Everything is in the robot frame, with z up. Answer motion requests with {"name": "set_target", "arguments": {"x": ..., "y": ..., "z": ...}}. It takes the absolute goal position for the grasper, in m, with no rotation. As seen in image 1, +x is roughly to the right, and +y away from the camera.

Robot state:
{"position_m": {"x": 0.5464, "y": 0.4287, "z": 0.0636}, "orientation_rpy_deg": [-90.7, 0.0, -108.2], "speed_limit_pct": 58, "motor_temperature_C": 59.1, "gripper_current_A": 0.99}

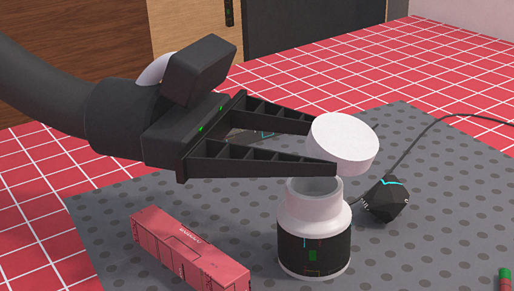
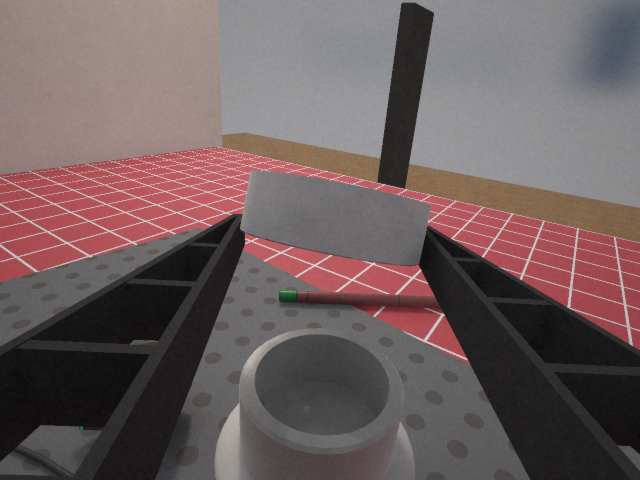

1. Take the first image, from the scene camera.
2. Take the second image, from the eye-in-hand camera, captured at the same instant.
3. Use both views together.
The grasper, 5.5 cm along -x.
{"name": "set_target", "arguments": {"x": 0.4914, "y": 0.4287, "z": 0.0636}}
